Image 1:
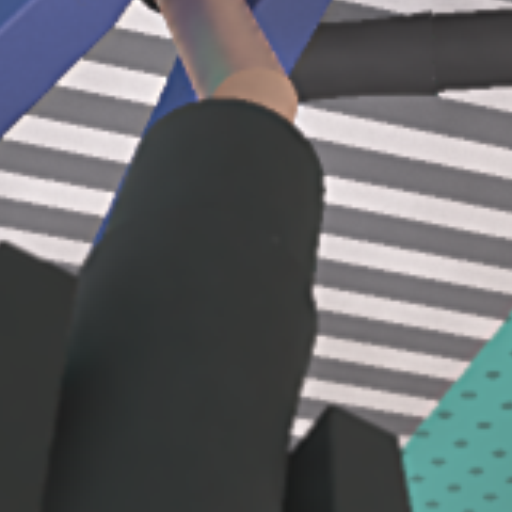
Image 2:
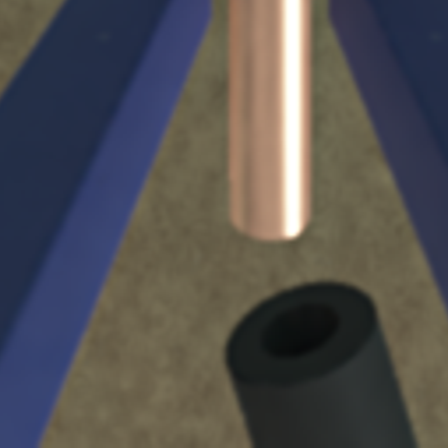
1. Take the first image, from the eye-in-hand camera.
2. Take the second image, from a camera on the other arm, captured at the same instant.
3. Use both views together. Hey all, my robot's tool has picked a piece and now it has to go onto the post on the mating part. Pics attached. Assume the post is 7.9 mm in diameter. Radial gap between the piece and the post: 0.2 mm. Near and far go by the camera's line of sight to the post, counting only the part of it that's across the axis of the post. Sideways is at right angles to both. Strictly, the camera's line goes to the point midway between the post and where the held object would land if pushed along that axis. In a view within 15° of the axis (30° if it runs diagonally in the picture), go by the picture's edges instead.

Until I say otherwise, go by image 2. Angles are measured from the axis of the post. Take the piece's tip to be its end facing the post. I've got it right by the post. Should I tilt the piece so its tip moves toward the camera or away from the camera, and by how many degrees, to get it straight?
Tip toward the camera, 8°
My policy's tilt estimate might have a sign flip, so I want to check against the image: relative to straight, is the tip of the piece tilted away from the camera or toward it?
The tip is tilted away from the camera.
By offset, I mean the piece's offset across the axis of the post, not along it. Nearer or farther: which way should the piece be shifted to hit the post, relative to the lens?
Farther
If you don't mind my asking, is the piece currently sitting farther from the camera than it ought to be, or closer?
closer
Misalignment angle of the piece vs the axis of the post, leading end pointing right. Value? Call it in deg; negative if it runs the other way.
-16
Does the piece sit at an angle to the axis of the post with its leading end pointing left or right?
left
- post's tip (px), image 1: [253, 109]
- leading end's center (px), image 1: [227, 187]
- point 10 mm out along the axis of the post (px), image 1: [279, 162]
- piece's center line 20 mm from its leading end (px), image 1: [196, 309]
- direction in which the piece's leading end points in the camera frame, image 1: [0.09, -0.40, 0.91]
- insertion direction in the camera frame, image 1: [-0.22, -0.44, 0.87]
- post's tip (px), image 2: [270, 212]
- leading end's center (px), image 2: [299, 330]
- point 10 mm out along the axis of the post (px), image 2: [270, 295]
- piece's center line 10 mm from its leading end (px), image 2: [327, 418]
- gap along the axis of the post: 11 mm
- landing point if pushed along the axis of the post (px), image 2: [300, 237]
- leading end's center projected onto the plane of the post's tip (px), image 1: [202, 127]
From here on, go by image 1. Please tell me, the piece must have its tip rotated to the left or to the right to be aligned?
To the left.
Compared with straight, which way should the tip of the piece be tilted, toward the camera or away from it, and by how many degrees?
Toward the camera, 10°
